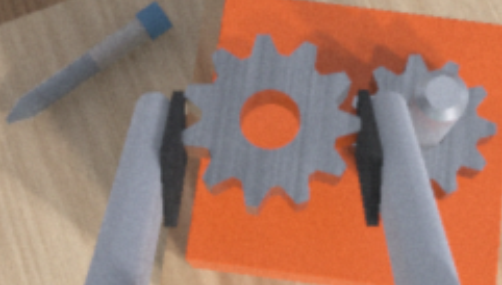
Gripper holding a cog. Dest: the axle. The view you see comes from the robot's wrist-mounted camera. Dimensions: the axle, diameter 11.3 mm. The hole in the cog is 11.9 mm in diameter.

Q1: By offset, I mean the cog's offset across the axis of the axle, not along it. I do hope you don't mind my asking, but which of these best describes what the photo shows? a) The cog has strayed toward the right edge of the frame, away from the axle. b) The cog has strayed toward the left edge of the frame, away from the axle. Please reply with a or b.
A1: b
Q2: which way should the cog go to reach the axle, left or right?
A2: right
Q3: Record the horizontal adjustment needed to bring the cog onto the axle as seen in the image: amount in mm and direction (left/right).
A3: 31 mm right
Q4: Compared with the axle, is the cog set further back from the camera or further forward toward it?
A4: Further forward
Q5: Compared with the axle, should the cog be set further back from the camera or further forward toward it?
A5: Further back
